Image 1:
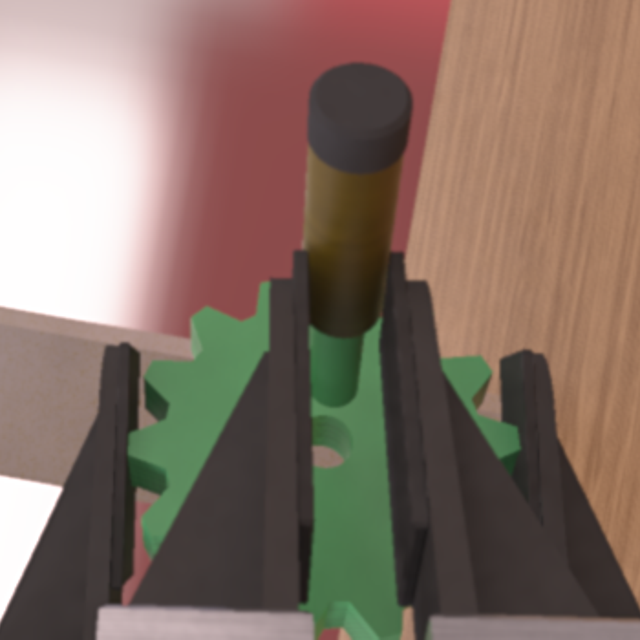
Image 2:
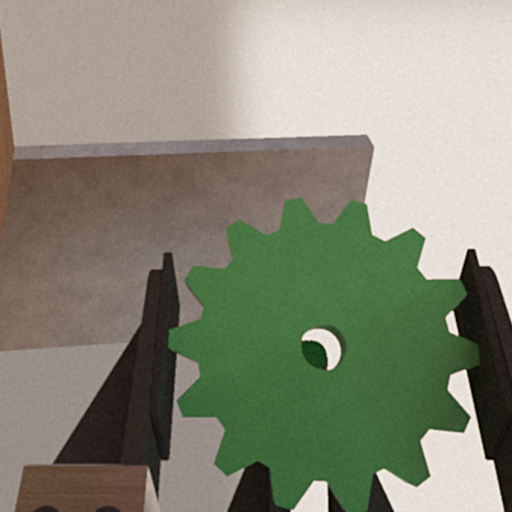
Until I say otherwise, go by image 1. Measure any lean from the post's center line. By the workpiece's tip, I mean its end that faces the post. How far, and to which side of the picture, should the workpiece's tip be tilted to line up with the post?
2° to the left
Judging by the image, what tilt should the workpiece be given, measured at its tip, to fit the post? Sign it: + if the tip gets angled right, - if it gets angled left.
-2°
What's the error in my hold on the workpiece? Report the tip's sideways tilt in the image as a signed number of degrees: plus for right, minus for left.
2°
